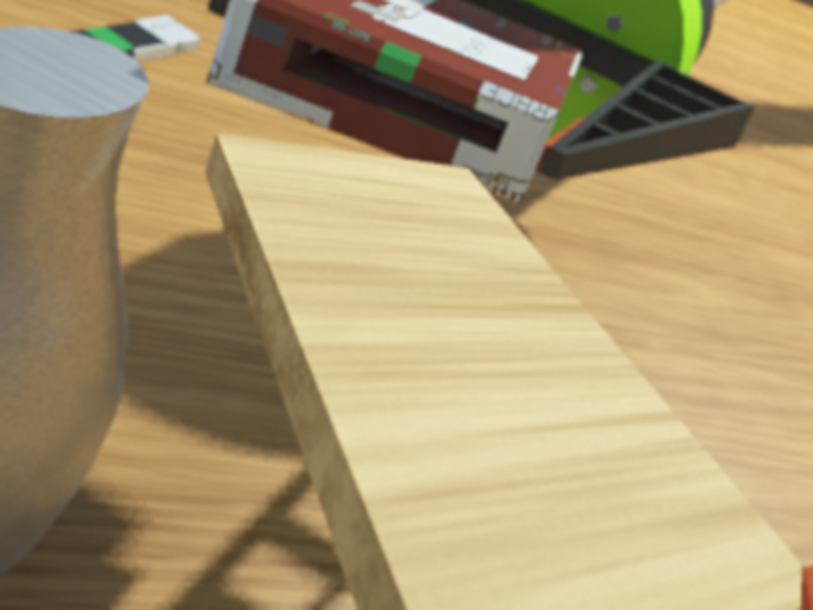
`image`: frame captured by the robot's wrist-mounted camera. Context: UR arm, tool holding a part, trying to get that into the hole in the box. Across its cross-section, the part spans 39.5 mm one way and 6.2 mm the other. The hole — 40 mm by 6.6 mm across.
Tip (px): (347, 169)
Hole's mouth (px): (397, 96)
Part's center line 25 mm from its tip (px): (398, 251)
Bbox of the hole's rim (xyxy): [282, 36, 509, 153]
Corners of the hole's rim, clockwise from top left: (293, 36), (509, 122), (496, 153), (282, 69)
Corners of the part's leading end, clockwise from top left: (216, 132), (467, 168), (455, 200), (204, 171)
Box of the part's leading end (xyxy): [204, 132, 467, 200]
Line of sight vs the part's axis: 31°
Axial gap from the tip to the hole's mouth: 21 mm
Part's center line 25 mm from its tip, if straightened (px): (282, 235)
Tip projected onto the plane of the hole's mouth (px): (387, 129)
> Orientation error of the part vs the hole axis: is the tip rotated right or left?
Left
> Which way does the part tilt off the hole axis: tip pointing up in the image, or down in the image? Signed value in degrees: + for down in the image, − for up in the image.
-10
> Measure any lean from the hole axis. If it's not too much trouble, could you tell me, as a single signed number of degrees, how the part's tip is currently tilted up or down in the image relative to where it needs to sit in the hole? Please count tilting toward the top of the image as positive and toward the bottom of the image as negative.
+10°
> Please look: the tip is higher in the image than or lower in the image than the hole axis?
Lower
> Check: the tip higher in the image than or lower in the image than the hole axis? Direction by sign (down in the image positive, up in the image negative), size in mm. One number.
6
